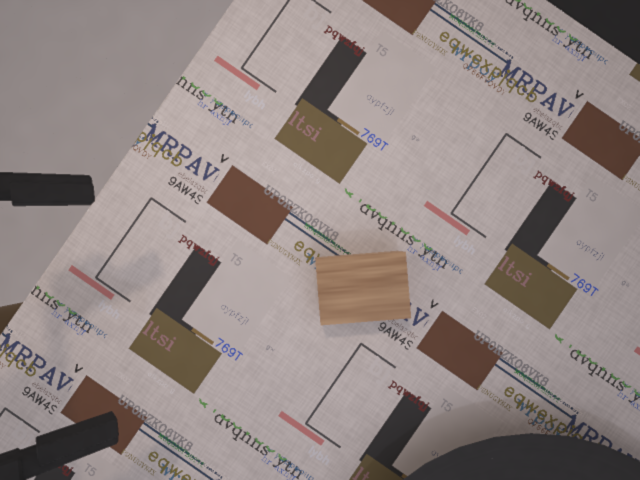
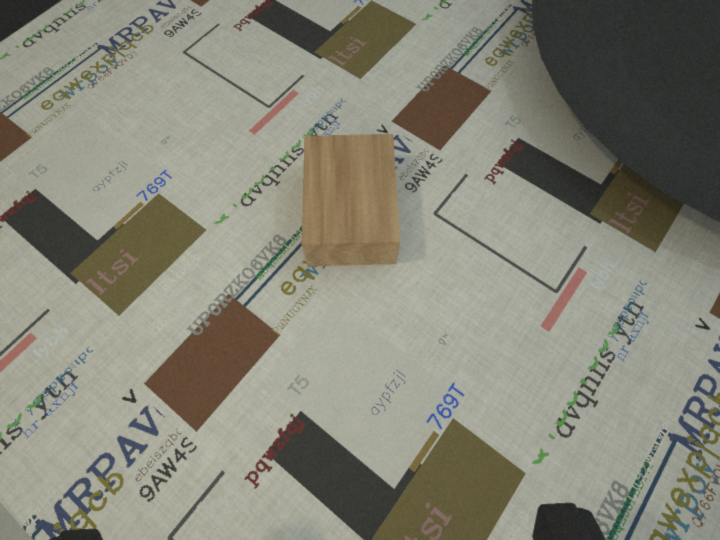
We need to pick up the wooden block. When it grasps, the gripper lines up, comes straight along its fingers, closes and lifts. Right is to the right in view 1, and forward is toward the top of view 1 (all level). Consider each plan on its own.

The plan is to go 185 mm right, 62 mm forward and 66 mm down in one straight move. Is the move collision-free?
No.

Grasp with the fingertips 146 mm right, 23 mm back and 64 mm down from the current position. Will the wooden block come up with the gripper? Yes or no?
Yes

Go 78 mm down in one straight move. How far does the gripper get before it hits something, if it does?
About 71 mm

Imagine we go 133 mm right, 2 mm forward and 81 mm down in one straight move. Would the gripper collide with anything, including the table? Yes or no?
Yes

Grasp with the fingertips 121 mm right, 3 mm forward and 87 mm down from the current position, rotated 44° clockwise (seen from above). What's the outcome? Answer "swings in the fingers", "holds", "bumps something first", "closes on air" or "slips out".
bumps something first

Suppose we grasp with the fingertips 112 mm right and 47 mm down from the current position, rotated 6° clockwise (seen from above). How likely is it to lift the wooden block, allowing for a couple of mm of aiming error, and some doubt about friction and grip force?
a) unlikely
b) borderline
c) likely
b
